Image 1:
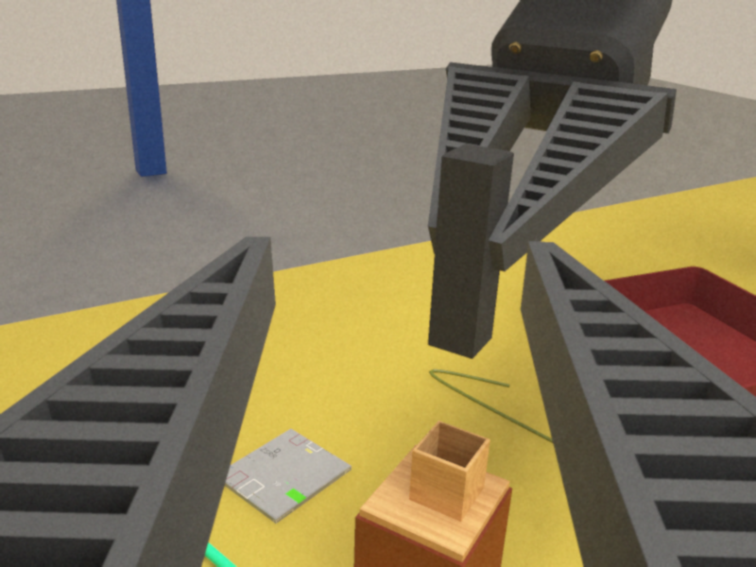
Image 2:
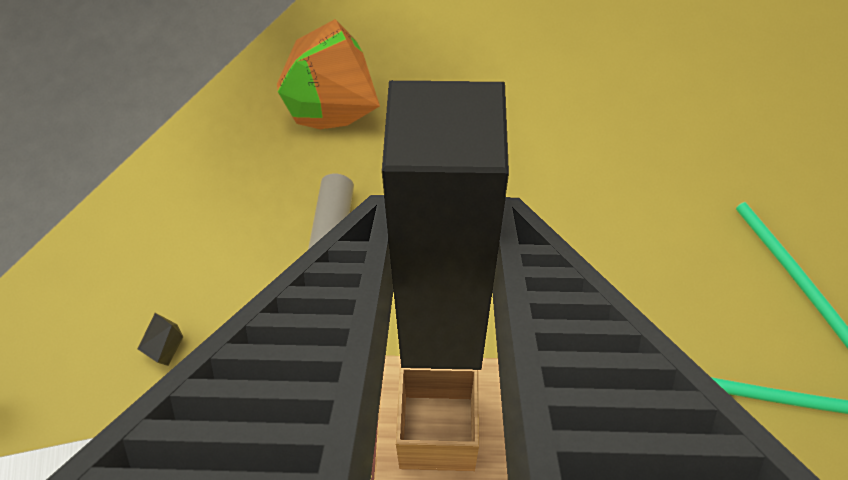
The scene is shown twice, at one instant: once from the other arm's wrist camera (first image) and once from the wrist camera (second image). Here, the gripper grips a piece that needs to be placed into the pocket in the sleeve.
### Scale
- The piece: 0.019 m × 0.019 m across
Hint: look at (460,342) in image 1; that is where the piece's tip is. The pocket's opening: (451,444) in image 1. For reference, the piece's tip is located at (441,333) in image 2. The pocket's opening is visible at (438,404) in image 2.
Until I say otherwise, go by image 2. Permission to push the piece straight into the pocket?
Yes. It's lined up and straight, so slide it straight in.
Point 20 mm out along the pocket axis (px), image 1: (455,404)
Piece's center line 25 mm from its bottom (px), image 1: (465,285)
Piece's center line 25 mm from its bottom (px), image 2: (442,282)
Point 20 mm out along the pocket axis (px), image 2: (438,379)
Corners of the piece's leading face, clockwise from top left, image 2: (407,300), (477,302), (478,368), (404,366)
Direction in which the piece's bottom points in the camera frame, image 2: [0.01, 0.55, 0.84]
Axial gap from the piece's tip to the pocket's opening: 49 mm
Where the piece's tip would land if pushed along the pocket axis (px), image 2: (440,404)
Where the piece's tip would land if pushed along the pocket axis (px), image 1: (450,443)
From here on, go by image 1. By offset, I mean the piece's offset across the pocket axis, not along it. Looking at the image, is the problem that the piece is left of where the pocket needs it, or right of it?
It's left of it.
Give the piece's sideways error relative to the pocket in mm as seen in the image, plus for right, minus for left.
-1 mm
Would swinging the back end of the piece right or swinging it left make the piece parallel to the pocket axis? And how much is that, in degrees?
0°
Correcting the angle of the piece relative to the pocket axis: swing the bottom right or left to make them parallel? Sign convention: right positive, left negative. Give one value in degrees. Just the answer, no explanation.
0
